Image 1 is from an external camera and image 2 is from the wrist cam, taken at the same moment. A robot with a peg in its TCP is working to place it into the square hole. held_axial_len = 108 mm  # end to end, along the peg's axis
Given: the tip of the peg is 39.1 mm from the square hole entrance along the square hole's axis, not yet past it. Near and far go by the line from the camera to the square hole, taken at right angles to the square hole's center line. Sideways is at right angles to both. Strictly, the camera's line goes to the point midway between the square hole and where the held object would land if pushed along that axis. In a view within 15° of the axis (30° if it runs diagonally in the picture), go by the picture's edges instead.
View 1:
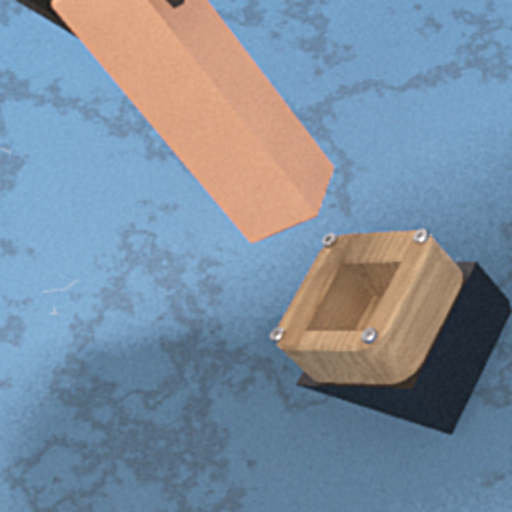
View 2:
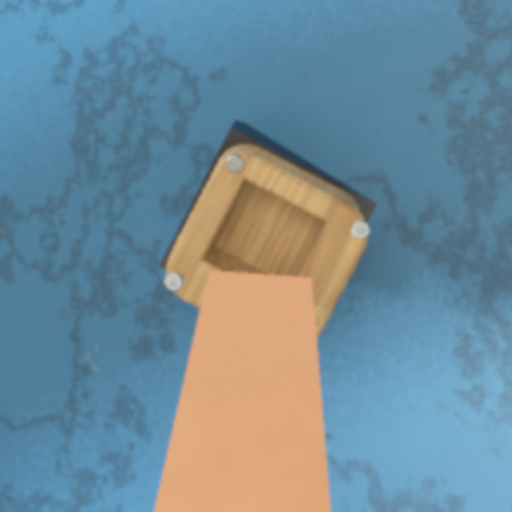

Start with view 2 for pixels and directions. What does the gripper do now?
Tilt the peg's rear end 8.0° to the near side, pivoting on its tip. Roll it 23.5° clockwise, as seen from its rear end. Shift the peg 11.6 mm to the near side. Then slide it straight in.
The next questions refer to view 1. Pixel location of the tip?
(294, 207)
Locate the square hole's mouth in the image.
(352, 294)
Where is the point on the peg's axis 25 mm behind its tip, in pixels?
(253, 155)
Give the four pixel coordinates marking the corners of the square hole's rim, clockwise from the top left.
(340, 261), (400, 259), (364, 329), (303, 329)
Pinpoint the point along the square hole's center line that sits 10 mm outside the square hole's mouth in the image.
(336, 278)
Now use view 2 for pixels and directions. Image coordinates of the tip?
(257, 319)
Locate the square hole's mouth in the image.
(264, 241)
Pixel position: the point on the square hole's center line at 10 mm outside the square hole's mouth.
(263, 250)
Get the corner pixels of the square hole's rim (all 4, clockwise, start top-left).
(244, 179), (326, 222), (283, 303), (201, 261)
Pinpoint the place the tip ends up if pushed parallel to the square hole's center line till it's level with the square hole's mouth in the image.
(259, 273)
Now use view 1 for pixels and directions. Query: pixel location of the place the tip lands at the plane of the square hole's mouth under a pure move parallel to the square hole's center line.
(357, 272)
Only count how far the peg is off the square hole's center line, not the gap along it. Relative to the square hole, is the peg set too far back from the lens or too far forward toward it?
Too far back from the lens, 9.0 mm.
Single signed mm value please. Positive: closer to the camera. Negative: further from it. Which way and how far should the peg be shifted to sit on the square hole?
9.0
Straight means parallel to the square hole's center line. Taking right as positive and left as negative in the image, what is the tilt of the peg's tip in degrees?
-4.8°
